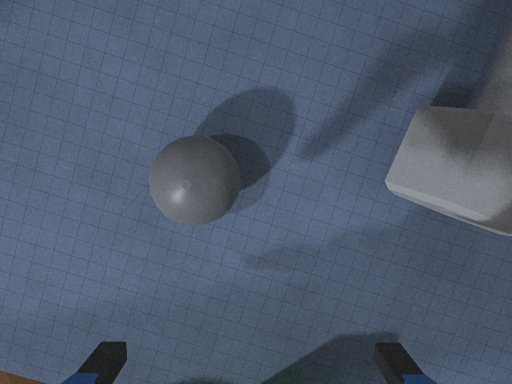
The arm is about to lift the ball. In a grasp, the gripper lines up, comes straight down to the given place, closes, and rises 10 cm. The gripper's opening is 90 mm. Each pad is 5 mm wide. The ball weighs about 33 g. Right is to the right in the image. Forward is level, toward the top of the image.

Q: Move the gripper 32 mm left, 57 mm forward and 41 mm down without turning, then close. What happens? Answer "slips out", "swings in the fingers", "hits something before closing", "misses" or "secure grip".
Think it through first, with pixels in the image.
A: Open fingertips: (87, 185) and (279, 186)
Their height above the table: 45 mm
Way in: clear.
The fingers overlap it by 3 mm from their tips.
They meet a corner or a slope.
That's too steep for friction to hold.
Answer: slips out

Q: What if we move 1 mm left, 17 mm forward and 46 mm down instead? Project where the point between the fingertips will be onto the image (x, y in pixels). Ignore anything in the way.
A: (249, 264)

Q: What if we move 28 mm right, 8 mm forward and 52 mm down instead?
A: (305, 276)

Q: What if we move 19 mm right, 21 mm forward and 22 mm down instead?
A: (295, 274)

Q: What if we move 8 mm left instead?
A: (229, 351)

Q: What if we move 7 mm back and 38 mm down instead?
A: (251, 317)
